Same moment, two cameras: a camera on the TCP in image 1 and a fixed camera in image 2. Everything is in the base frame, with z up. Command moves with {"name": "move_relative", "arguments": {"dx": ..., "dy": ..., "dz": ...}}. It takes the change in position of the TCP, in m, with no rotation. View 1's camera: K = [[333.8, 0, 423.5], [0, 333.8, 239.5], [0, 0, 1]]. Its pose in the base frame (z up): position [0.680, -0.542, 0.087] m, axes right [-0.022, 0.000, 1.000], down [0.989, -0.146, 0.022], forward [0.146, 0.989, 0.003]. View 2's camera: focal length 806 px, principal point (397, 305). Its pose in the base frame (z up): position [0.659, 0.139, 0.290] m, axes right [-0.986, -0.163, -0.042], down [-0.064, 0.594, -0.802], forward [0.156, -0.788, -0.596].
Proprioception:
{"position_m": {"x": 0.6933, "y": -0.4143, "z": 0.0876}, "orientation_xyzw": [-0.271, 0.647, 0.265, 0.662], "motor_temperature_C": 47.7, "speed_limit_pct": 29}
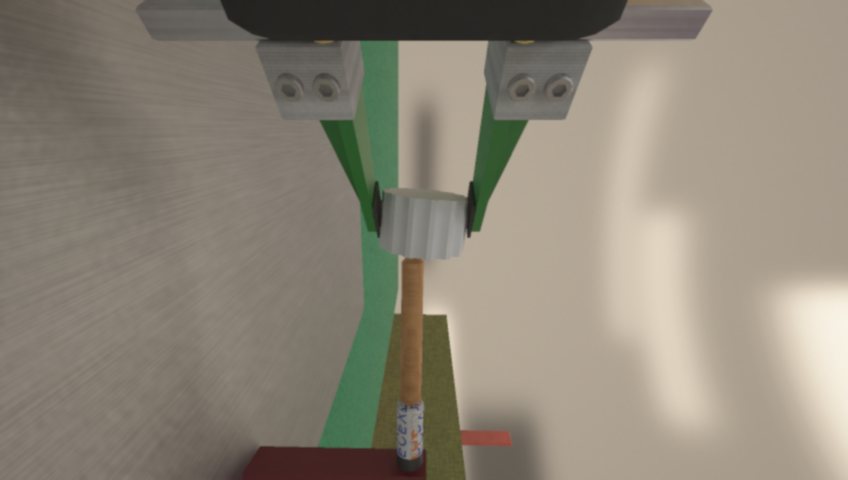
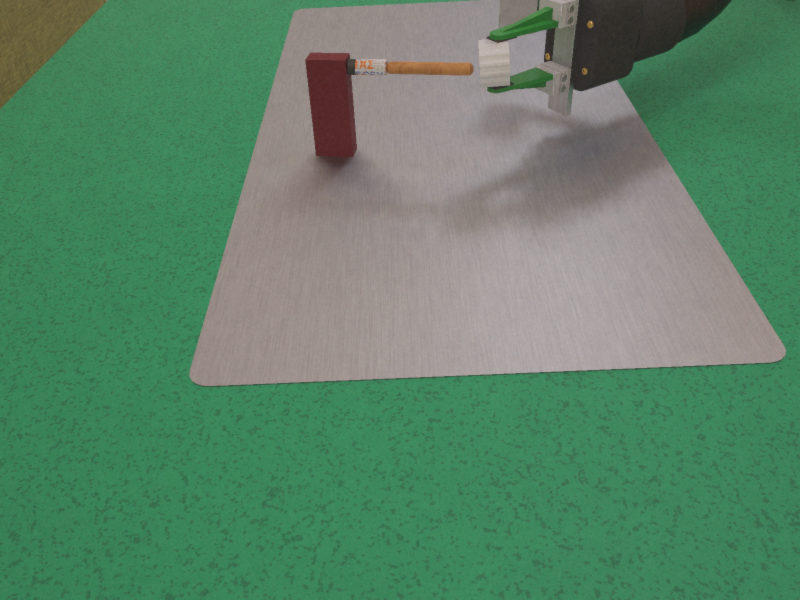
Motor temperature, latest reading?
47.7 C
